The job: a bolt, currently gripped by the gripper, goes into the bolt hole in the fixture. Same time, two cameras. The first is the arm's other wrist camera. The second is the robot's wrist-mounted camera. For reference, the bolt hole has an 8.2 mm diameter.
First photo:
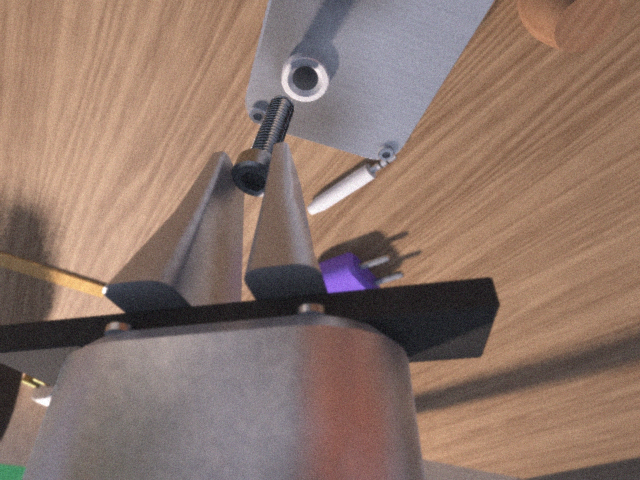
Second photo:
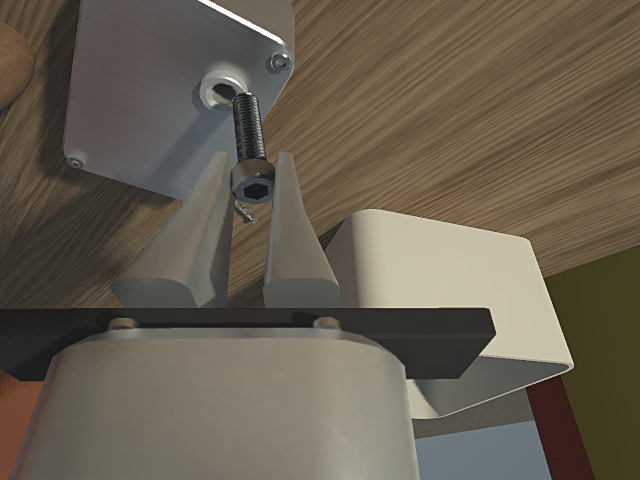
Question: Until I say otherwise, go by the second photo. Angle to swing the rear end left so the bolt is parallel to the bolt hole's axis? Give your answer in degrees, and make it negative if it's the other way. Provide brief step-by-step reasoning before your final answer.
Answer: Tip at [245, 102]
30 mm back along its center line: [254, 178]
If it were straight, that would be at [238, 176]
The difference has a component of 16.6 px right
At about 3.84 px/mm, that's 16.6 / 3.84 = 4.3 mm
Its rear end leans asin(4.3 / 30) = 8° that way, so its tip points left
So: 8
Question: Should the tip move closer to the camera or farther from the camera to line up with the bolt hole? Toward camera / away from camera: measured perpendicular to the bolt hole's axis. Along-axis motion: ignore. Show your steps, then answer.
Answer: The second photo: tip at [245, 102], bolt hole at [223, 97]
The first photo: tip at [282, 106], bolt hole at [305, 81]
Let g be the gap along the axis, d the offset away from the second photo's camera, and s the offset to the right in the second photo
s ≈ 6.7 mm
In the second photo it looks -0.1 mm out along the axis: 0.63 g + 0.78 d - 0.03 s = -0.1
In the first photo it looks 7.9 mm out along the axis: 0.5 g - 0.87 d + 0.02 s = 7.9
Solving: g = 6.6 mm, d = -5.2 mm
So: Farther
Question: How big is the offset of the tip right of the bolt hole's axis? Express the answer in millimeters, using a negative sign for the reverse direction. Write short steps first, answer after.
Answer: Tip at [245, 102], bolt hole at [223, 97]
Gap along the axis ≈ 6.5 mm
Pushed straight in, it lands at [246, 88]
Its miss has a component of 22.0 px right
Scale that way ≈ 3.29 px/mm
Offset = 22.0 / 3.29 = 6.7 mm
So: 6.7
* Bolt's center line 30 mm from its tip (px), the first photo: [258, 169]
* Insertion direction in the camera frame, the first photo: [0.01, -0.77, 0.64]
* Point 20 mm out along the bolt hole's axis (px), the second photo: [217, 142]
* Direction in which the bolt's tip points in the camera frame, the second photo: [-0.17, -0.84, 0.51]
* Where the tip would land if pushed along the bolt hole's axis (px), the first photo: [283, 94]
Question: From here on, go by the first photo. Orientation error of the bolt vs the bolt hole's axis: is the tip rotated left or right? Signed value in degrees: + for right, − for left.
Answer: 8
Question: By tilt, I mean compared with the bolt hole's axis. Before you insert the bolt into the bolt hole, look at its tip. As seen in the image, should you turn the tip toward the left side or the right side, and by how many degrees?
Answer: The left side, 8 degrees
